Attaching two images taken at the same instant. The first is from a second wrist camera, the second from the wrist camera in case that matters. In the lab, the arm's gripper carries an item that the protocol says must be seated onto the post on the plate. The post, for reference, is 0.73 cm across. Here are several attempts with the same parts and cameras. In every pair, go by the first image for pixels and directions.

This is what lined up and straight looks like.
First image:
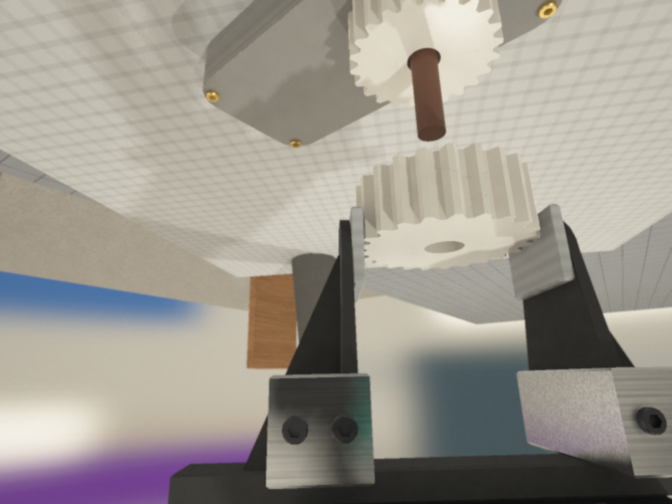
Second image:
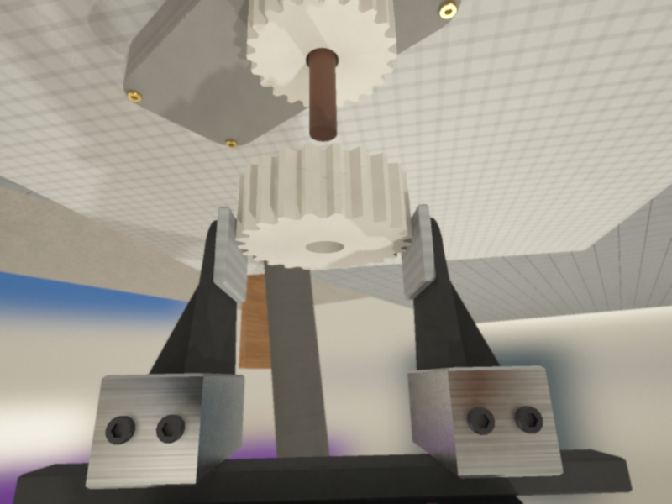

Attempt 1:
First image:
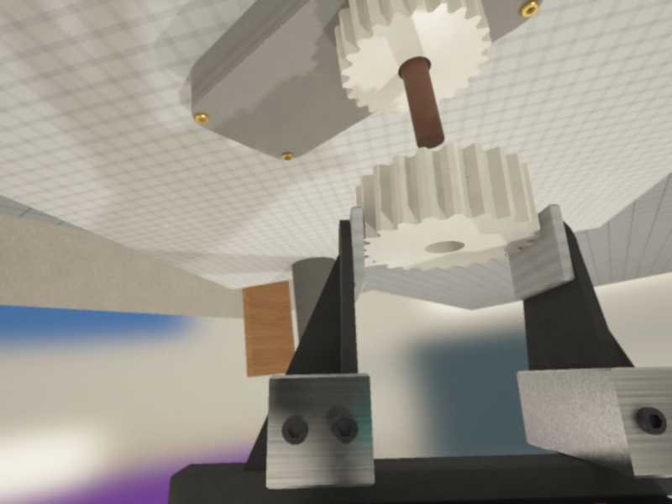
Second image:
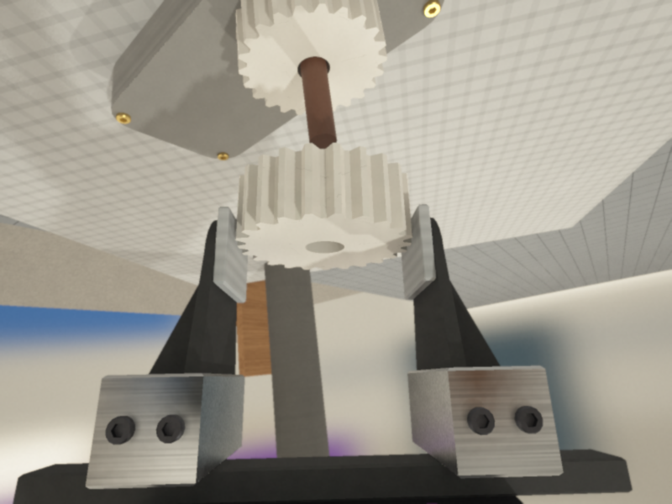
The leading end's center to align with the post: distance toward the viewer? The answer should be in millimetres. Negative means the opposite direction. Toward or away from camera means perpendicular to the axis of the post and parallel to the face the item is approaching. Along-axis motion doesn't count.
-1.9
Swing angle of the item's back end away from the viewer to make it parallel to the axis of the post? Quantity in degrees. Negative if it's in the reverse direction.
2
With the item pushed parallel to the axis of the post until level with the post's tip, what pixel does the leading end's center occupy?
[426, 139]
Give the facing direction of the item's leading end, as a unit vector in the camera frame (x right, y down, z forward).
[-0.02, -0.95, 0.31]

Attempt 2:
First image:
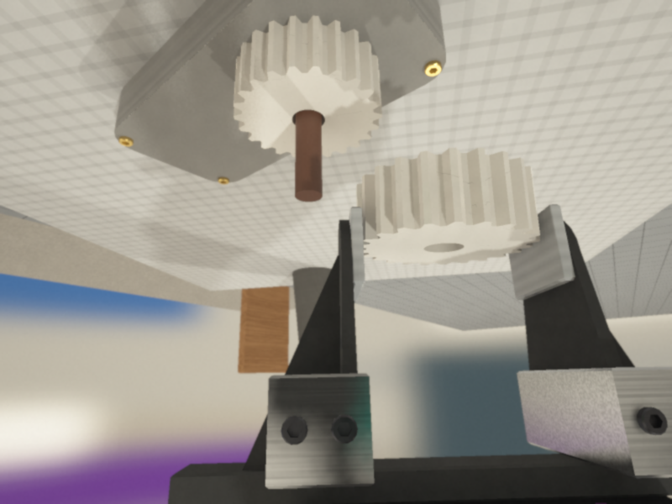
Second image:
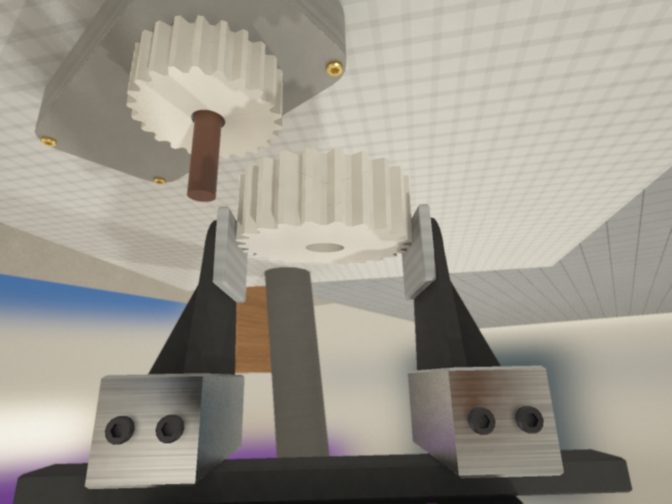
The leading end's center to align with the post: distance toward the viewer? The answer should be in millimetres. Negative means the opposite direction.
-3.3
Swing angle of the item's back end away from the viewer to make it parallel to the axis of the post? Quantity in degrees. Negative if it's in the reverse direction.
-4
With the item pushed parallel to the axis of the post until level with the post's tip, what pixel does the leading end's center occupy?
[439, 181]
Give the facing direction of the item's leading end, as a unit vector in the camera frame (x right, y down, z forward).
[0.00, -0.97, 0.24]

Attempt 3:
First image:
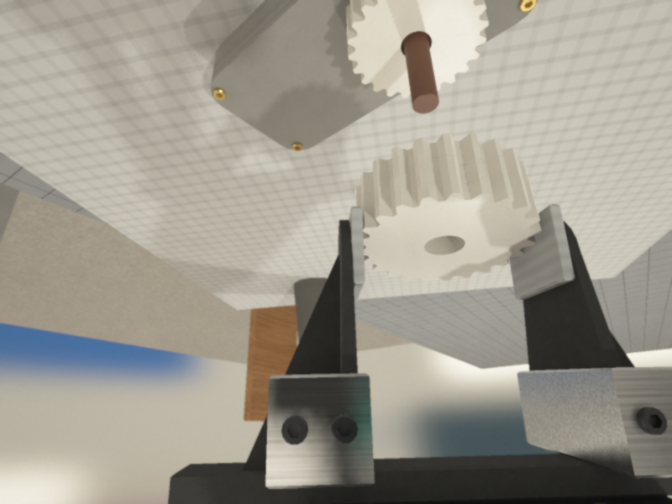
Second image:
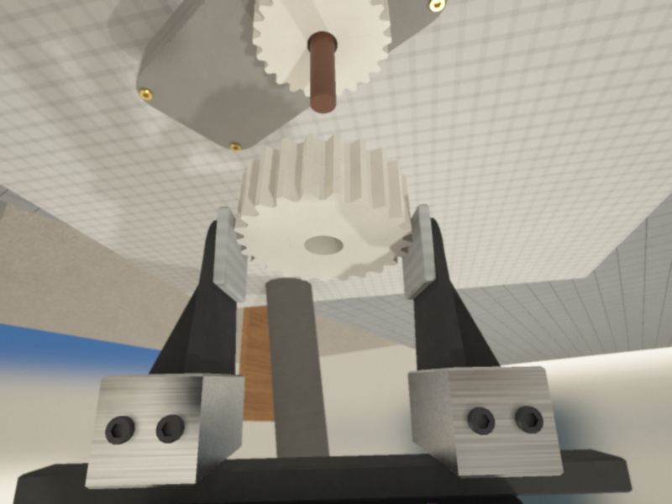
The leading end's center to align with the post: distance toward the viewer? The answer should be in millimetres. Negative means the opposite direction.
2.3
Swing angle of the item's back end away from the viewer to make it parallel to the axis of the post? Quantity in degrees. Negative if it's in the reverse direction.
4
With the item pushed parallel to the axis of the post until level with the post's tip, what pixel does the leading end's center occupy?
[424, 110]
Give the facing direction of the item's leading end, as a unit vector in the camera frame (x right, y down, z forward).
[0.01, -0.88, 0.48]
